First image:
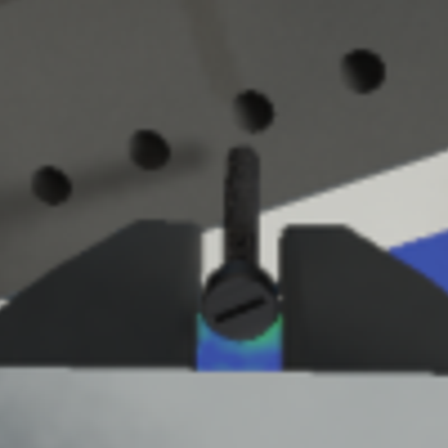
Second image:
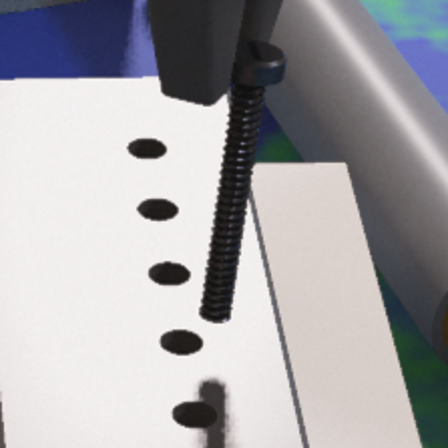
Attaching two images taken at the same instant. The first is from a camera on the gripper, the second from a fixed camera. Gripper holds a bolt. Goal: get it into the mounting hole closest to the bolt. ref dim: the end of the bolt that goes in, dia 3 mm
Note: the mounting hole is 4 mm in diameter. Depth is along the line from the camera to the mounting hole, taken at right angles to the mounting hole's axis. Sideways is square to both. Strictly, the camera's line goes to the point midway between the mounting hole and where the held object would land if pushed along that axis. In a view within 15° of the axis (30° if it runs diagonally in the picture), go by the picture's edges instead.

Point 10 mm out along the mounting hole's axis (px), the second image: (187, 250)
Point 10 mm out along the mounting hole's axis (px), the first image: (229, 156)
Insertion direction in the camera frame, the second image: [-0.01, 0.83, 0.56]
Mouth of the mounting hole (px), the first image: (252, 111)
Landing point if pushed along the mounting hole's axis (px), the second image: (212, 350)
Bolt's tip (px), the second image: (214, 316)
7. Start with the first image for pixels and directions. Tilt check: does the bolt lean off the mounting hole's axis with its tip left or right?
Left
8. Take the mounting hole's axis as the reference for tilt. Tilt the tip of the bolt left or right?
Right
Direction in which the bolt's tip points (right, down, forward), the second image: [-0.10, 0.90, 0.42]
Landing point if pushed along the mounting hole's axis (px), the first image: (250, 143)
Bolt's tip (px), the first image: (242, 159)
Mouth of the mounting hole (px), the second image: (181, 342)
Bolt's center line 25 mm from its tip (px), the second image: (253, 55)
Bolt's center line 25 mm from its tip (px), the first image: (239, 306)
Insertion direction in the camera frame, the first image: [0.18, -0.51, 0.84]
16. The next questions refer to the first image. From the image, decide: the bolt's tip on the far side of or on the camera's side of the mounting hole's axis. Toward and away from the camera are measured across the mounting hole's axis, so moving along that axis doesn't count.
Far side
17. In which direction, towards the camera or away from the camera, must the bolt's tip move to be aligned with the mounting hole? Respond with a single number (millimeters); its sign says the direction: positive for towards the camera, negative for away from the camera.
2.7
